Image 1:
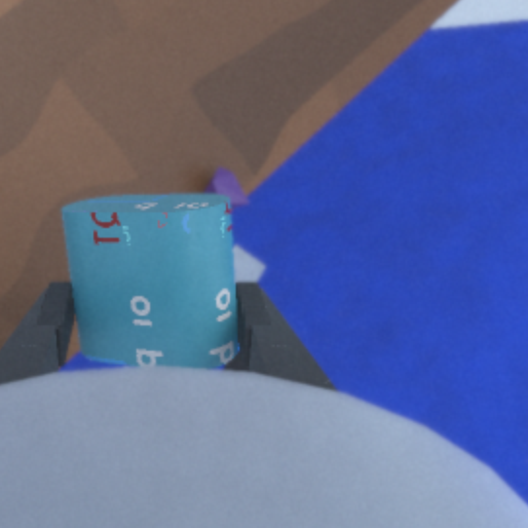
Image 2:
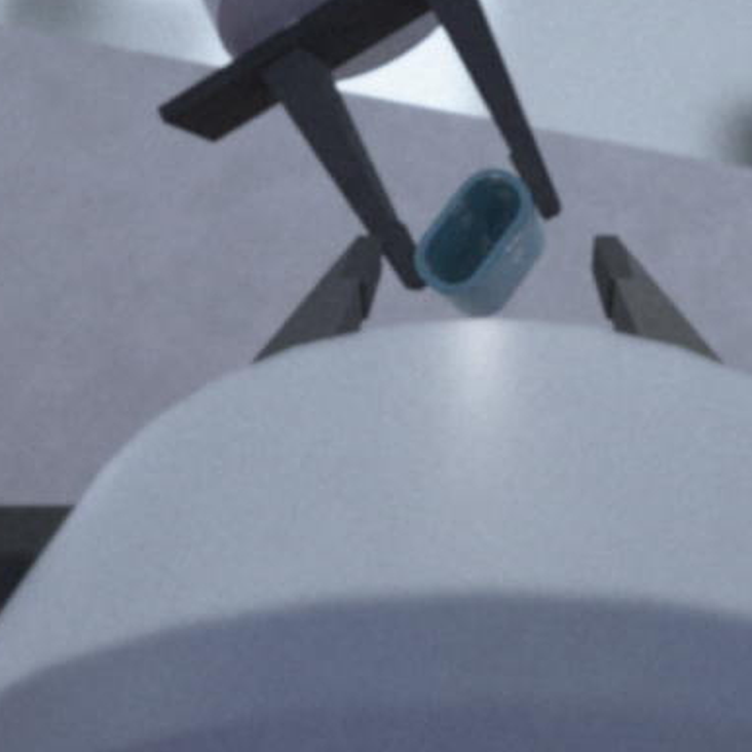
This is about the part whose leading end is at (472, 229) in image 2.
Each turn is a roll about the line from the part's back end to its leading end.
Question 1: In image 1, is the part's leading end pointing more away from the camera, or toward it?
away

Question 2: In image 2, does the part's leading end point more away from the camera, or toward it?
toward

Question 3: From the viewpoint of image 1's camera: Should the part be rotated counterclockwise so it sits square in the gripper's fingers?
yes

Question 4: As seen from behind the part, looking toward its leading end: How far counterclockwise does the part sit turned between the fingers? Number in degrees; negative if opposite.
-28
